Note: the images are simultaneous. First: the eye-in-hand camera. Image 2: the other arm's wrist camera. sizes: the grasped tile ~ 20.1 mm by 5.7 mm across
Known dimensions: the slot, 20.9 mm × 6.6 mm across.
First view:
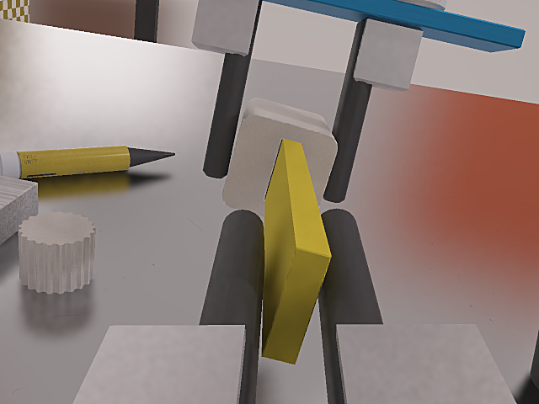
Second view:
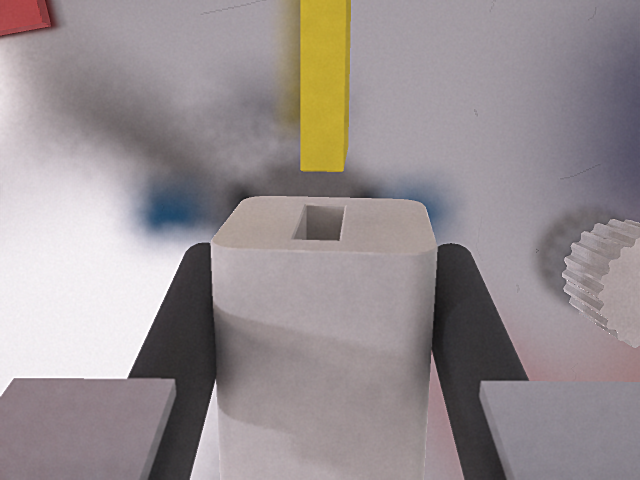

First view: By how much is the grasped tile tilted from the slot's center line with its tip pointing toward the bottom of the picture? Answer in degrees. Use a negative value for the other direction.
0
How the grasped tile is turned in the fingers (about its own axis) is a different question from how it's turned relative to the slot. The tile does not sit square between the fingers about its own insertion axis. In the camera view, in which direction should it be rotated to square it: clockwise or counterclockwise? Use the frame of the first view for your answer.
Counterclockwise
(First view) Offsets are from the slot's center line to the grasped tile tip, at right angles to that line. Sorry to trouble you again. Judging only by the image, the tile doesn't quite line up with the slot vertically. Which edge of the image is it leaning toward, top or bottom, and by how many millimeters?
Top, 2.9 mm
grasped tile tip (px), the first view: (282, 171)
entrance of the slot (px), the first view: (282, 172)
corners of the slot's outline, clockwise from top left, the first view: (281, 139), (301, 144), (283, 205), (264, 200)
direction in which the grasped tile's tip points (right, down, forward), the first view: [0.00, -0.29, 0.96]
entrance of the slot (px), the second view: (321, 220)
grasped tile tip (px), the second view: (326, 158)
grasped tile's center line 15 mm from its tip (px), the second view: (327, 53)
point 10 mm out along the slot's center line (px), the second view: (321, 156)
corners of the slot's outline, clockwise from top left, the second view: (306, 203), (344, 204), (339, 240), (292, 238)
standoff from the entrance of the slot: 10.2 mm
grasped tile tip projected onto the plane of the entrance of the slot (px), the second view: (325, 225)
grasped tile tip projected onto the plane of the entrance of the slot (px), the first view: (282, 164)
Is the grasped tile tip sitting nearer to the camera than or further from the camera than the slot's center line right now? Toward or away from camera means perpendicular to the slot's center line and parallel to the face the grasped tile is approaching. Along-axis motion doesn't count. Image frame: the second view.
nearer
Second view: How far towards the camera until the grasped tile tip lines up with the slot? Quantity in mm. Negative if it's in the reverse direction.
-2.8
